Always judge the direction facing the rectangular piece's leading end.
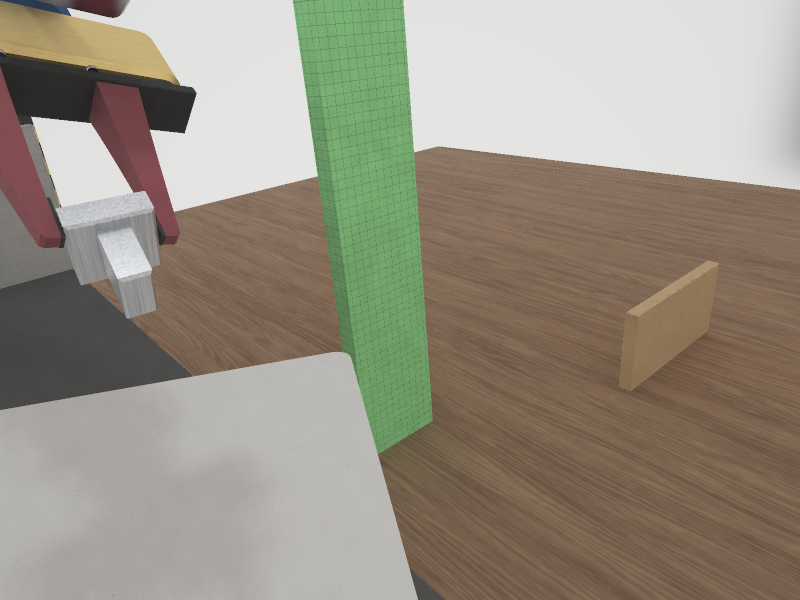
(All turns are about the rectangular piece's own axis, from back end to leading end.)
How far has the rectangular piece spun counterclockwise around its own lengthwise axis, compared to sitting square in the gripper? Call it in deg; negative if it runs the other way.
18
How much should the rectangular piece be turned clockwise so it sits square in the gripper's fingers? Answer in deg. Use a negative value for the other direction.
18
